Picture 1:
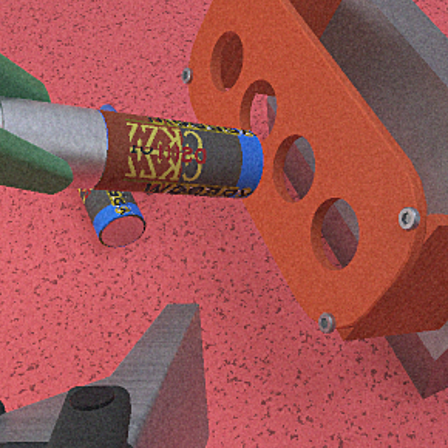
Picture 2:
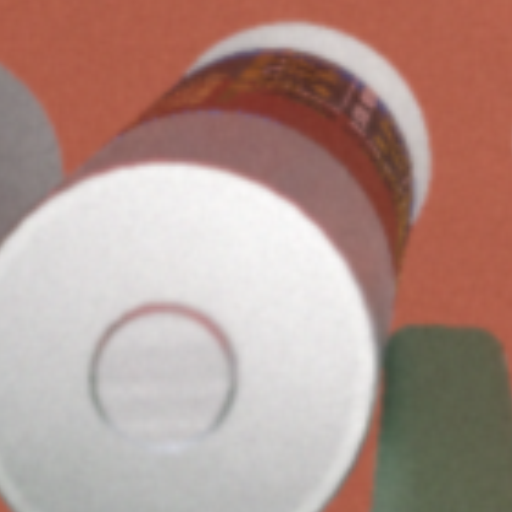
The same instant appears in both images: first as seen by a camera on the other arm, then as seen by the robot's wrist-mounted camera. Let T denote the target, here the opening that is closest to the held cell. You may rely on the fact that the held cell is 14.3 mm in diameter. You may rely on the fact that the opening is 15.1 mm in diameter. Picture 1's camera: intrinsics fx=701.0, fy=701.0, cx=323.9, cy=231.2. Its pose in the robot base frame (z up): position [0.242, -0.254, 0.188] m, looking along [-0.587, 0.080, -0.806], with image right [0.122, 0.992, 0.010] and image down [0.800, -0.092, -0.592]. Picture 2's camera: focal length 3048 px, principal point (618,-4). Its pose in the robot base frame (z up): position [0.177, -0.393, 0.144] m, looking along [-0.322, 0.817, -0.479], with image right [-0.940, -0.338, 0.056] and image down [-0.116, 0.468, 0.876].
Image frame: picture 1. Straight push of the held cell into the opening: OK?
Yes. It's lined up and straight, so push it straight in.
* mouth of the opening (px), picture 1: (293,168)
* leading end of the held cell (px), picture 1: (244,164)
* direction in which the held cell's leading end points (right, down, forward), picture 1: [0.76, 0.02, 0.65]
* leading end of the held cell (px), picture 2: (272,189)
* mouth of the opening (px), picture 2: (291,163)
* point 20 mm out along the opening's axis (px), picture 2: (260,210)
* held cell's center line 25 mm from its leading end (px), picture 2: (230,263)
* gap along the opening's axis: 12.8 mm
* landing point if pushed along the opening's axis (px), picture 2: (291,160)
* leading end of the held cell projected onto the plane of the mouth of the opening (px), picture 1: (292,169)
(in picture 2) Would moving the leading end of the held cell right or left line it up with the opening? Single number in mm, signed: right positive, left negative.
0.0
